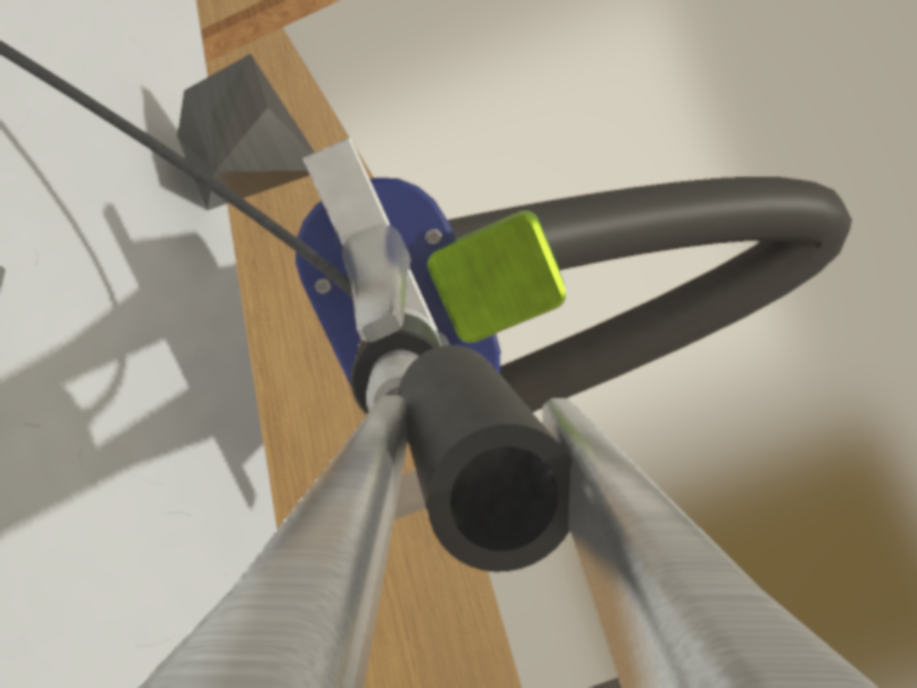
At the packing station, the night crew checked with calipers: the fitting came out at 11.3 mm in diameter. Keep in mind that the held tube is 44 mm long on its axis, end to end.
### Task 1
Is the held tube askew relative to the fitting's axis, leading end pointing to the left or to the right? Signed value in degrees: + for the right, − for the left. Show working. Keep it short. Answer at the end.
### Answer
Leading end at [449, 396]
30 mm back along its center line: [481, 456]
If it were straight, that would be at [464, 444]
The difference has a component of 17.3 px to the right
At about 8.13 px/mm, that's 17.3 / 8.13 = 2.1 mm
Its tail end leans asin(2.1 / 30) = 4° that way, so its leading end points to the left
Answer: -4

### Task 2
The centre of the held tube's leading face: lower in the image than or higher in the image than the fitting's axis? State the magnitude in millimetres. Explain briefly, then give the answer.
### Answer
Leading end at [449, 396], fitting at [400, 404]
Gap along the axis ≈ 2.3 mm
Pushed straight on, it lands at [448, 393]
Its miss has a component of 10.0 px toward the top of the picture
Scale that way ≈ 6.1 px/mm
Offset = 10.0 / 6.1 = 1.6 mm
Answer: Higher, 1.6 mm

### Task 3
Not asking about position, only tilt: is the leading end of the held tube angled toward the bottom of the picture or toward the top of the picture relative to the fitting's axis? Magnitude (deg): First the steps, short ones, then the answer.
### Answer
Leading end at [449, 396]
30 mm back along its center line: [481, 456]
If it were straight, that would be at [464, 444]
The difference has a component of 12.5 px toward the bottom of the picture
At about 7.95 px/mm, that's 12.5 / 7.95 = 1.6 mm
Its tail end leans asin(1.6 / 30) = 3° that way, so its leading end points toward the top of the picture
Answer: Up, 3°

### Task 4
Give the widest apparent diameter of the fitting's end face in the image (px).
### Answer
55 px

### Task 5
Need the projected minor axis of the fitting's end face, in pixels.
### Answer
53 px

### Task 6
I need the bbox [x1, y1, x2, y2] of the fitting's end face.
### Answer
[372, 377, 427, 430]

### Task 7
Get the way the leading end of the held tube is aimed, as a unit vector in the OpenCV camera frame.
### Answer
[-0.14, -0.18, 0.97]

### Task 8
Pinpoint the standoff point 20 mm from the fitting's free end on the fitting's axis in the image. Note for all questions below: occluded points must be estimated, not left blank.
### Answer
[400, 434]
